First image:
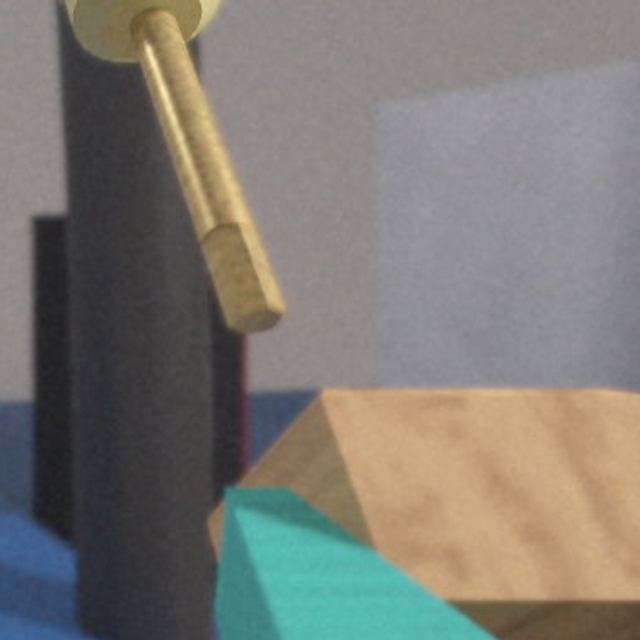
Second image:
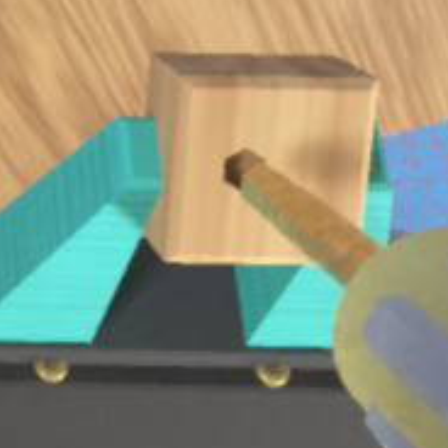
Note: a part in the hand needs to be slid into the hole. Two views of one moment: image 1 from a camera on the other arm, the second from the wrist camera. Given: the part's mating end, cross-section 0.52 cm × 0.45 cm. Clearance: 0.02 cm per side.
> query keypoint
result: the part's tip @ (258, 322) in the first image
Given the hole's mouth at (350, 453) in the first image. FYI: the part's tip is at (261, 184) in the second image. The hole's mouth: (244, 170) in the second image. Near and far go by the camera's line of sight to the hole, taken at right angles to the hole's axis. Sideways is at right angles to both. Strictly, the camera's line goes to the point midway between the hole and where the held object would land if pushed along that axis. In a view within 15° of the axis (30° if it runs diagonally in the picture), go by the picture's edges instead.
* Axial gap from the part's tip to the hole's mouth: 14.3 mm
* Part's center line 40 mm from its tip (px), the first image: (156, 38)
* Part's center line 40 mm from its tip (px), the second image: (413, 307)
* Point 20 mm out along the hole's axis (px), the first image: (278, 259)
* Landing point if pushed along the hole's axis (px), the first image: (306, 464)
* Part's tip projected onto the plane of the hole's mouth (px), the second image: (223, 152)
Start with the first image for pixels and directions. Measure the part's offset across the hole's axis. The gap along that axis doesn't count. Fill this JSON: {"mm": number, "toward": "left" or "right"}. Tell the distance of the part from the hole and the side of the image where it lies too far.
{"mm": 3.4, "toward": "left"}
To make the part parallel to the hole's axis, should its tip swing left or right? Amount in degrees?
Left, 1°
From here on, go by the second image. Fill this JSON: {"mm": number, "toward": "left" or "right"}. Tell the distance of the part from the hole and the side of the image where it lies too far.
{"mm": 2.6, "toward": "left"}
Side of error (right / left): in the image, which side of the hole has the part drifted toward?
Left
